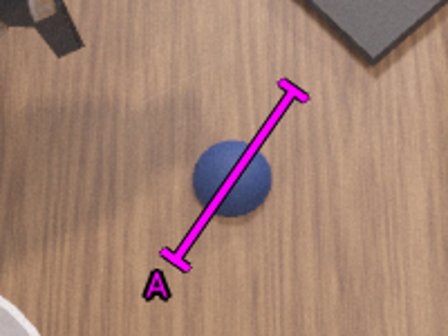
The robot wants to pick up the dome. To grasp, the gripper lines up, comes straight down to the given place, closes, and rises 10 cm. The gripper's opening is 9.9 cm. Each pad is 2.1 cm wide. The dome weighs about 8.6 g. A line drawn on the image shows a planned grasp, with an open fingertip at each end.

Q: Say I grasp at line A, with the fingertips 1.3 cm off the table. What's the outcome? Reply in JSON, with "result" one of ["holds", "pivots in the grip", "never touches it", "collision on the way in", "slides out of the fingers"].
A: {"result": "slides out of the fingers"}
